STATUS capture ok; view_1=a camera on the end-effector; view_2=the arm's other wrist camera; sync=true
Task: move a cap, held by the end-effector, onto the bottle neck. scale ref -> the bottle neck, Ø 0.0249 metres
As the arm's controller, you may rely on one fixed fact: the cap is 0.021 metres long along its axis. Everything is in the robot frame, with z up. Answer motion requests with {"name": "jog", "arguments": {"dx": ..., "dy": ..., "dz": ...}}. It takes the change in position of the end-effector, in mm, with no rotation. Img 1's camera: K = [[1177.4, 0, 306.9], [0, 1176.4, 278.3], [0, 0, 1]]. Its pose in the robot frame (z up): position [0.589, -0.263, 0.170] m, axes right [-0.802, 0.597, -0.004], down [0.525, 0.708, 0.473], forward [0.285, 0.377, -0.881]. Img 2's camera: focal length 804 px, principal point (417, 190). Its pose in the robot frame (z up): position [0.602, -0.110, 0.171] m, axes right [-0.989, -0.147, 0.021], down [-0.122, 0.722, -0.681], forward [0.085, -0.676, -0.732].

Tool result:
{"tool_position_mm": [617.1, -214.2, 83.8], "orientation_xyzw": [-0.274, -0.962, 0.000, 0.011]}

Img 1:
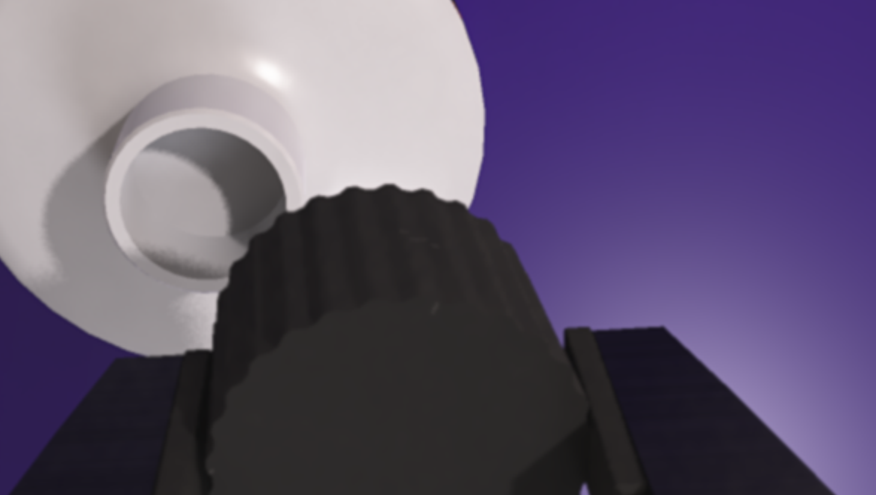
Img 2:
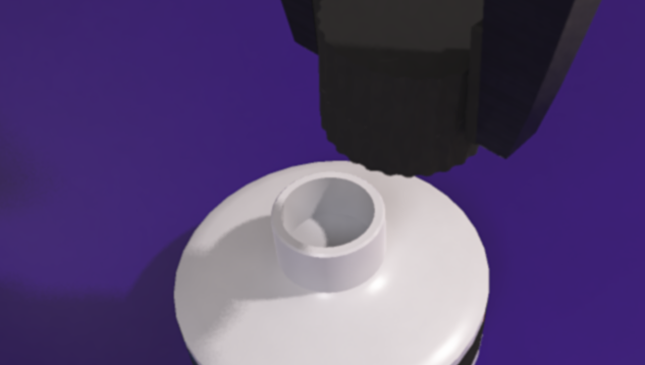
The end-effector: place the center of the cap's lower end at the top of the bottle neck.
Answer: {"name": "jog", "arguments": {"dx": 17.9, "dy": -7.8, "dz": -37.4}}
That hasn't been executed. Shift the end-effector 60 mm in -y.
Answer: {"name": "jog", "arguments": {"dx": 0.0, "dy": -60.0, "dz": 0.0}}
